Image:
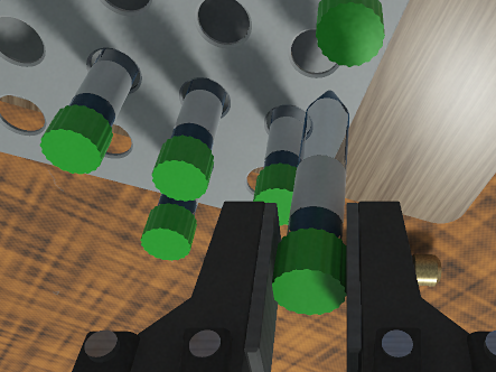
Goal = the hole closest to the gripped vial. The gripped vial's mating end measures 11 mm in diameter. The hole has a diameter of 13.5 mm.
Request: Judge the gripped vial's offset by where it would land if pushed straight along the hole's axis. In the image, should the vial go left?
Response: Yes

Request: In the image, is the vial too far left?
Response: No

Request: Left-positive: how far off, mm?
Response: -4.4 mm

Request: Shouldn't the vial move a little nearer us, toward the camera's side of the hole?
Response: Yes

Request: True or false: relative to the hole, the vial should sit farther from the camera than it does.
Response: False

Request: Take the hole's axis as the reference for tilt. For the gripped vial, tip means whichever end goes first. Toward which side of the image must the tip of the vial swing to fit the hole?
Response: Left
